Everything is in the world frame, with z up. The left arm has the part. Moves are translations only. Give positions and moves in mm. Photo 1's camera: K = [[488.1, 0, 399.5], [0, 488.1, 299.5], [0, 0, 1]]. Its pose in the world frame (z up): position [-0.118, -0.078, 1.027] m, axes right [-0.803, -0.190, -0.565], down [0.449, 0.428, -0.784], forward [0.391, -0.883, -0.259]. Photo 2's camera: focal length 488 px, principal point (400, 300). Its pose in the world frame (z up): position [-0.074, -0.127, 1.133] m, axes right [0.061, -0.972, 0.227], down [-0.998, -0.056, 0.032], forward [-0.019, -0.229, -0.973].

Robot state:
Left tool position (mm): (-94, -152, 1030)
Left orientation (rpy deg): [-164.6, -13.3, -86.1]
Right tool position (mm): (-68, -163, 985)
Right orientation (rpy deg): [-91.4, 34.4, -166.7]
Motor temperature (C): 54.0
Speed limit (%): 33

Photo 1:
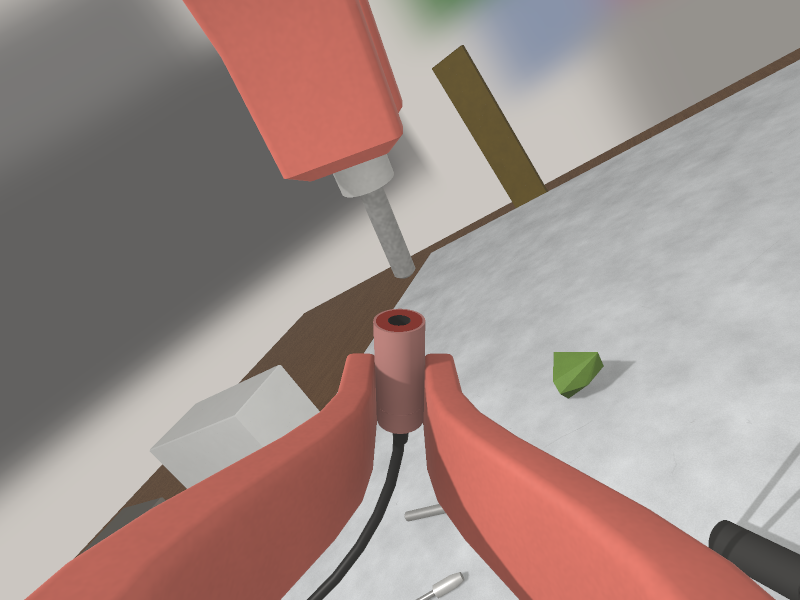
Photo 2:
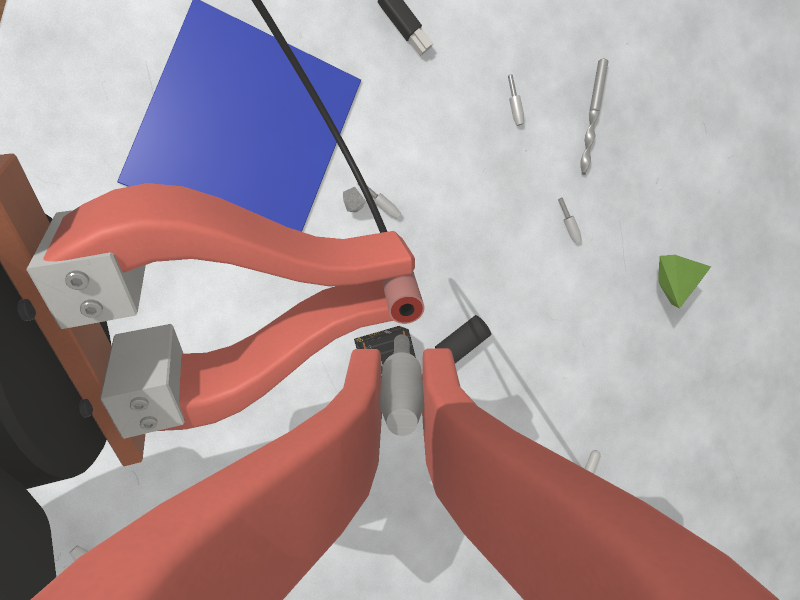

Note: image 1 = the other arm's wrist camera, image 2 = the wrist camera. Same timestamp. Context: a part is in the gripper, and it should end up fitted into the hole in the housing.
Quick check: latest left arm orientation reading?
[-164.6, -13.3, -86.1]
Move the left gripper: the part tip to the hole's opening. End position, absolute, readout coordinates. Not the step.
(-86, -155, 1022)
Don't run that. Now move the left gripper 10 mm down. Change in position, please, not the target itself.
(0, 0, -10)
